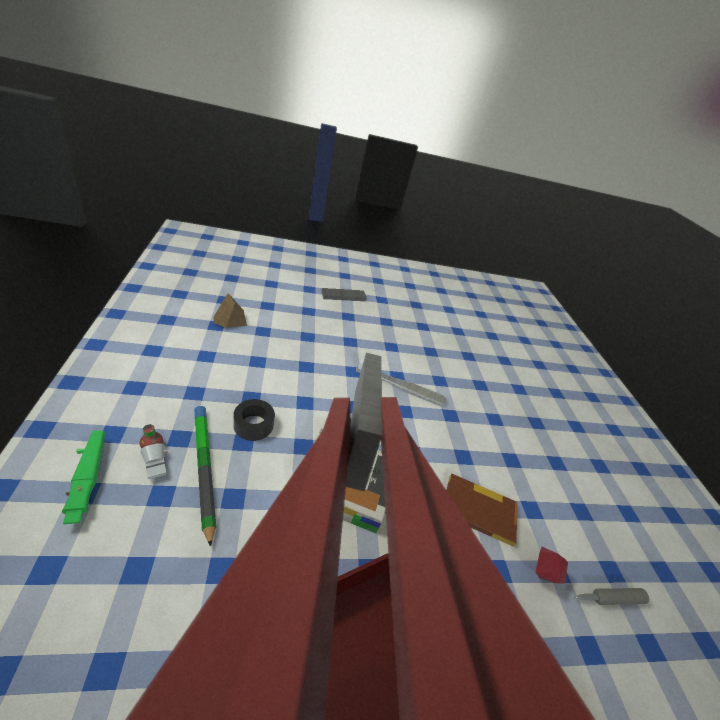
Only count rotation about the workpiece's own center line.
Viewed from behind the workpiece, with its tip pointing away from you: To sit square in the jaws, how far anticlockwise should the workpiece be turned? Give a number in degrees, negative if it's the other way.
15
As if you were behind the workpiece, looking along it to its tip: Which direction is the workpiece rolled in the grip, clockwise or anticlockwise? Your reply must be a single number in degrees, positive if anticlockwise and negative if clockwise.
-15
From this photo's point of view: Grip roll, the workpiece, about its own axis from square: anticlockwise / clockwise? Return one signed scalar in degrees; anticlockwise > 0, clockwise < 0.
-15
